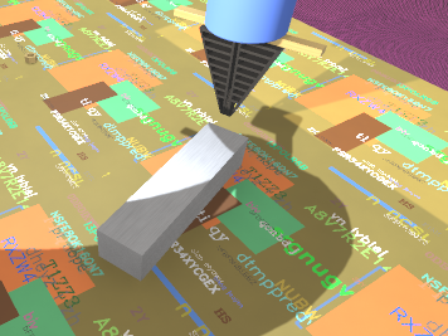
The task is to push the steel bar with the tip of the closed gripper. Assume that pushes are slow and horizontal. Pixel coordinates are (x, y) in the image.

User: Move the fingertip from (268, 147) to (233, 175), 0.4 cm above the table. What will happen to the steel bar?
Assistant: It slides along with almost no turn.
